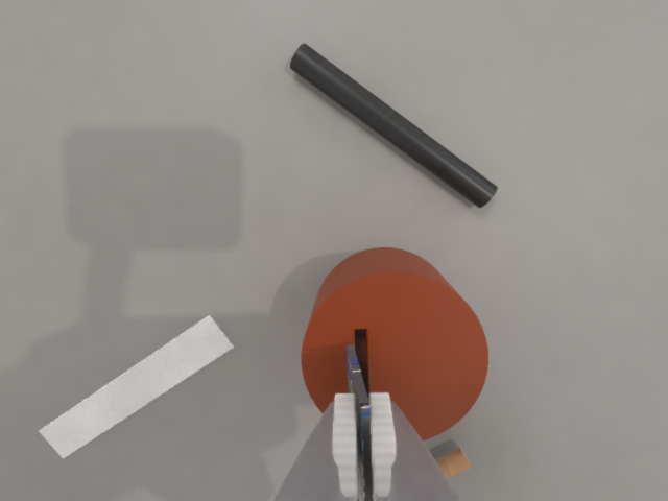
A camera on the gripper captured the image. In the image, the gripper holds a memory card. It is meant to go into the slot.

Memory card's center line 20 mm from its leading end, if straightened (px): [350, 423]
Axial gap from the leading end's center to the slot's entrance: 1.3 mm

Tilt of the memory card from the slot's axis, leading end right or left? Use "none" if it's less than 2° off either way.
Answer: Left
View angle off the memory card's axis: 29.9°
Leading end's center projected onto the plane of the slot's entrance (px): [351, 379]
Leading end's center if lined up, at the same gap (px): [362, 371]

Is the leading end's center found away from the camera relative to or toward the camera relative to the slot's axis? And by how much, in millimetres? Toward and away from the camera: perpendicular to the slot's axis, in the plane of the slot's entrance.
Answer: Away, 3.2 mm

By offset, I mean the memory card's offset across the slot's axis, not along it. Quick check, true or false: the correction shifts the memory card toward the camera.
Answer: True
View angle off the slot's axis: 28.2°
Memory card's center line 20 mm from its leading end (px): [360, 422]
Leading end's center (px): [351, 381]
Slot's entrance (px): [361, 369]
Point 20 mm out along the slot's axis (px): [363, 408]
